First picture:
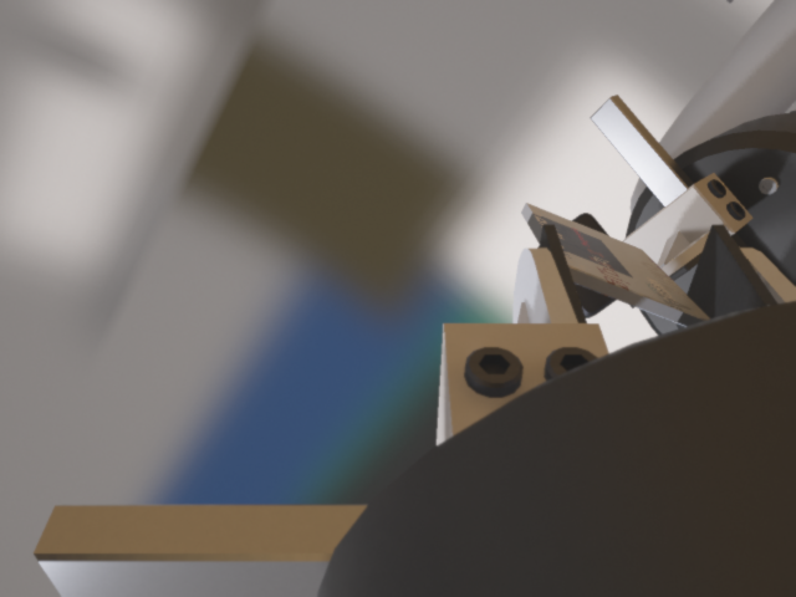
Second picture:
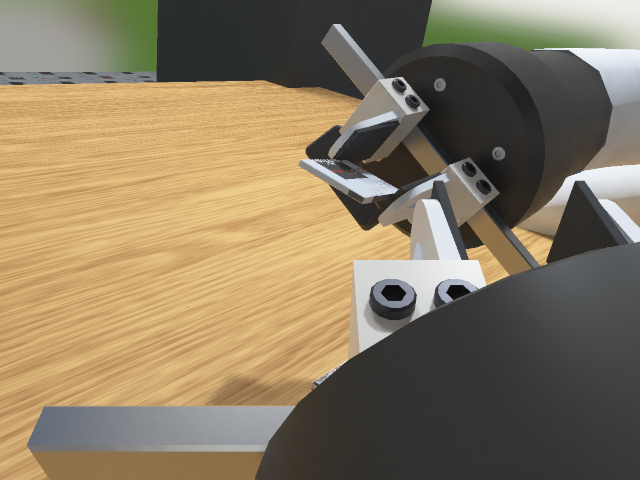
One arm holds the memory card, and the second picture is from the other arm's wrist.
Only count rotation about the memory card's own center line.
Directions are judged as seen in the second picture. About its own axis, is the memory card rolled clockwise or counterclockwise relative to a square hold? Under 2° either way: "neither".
Counterclockwise
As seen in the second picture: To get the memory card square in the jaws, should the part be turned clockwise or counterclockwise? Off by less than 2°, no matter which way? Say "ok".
Clockwise
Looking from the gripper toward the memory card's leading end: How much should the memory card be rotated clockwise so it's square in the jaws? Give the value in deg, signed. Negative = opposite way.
-22
